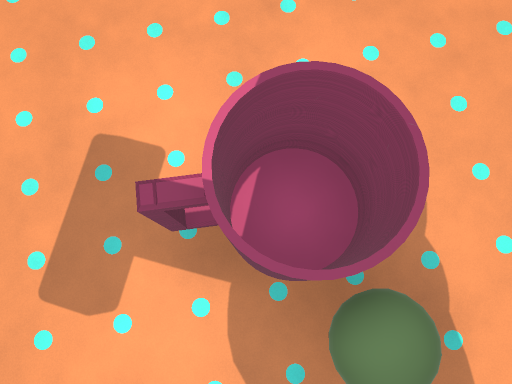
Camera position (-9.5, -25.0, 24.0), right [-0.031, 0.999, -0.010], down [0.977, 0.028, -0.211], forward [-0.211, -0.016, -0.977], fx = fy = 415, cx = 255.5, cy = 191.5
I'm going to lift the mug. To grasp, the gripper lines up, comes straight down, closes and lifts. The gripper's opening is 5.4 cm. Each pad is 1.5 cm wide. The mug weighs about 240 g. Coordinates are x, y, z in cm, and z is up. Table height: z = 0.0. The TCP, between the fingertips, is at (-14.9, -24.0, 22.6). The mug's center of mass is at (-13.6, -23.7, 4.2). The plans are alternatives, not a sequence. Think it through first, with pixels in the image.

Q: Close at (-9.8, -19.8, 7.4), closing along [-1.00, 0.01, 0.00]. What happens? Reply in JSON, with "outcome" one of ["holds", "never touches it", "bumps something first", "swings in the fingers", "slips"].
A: Open fingertips: (394, 351) and (390, 210)
Their height above the table: 7.4 cm
Way in: a finger hits the mug at (414, 198).
Answer: {"outcome": "bumps something first"}

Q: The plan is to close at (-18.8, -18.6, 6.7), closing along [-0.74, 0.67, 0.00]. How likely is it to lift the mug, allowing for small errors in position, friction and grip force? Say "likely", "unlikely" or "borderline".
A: Open fingertips: (367, 116) and (443, 37)
Their height above the table: 6.7 cm
Way in: a finger hits the mug at (380, 83).
Answer: unlikely

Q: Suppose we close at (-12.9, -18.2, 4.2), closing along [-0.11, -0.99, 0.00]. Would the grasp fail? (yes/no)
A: Open fingertips: (346, 207) and (458, 222)
Their height above the table: 4.2 cm
Way in: clear.
The fingers overlap it by 5.6 cm from their tips.
Width at the pads: 0.4 cm
Once gripped, the pads press on it head-on.
Weight: about 240 g
Center of mass: (287, 197), 4.4 cm horizontally from the middle of where it's gripped
The pads can hold that.
Answer: no

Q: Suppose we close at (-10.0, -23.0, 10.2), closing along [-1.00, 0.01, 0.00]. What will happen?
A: Open fingertips: (319, 357) and (320, 189)
Their height above the table: 10.2 cm
Way in: clear.
Between the pads: nothing. They close 0.4 cm short of it.
Answer: The fingers miss it, and close on air.

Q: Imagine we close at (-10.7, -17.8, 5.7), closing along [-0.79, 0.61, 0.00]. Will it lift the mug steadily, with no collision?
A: Open fingertips: (389, 309) and (459, 212)
Their height above the table: 5.7 cm
Way in: clear.
Between the pads: nothing. They close 1.2 cm to the side of it.
Answer: No
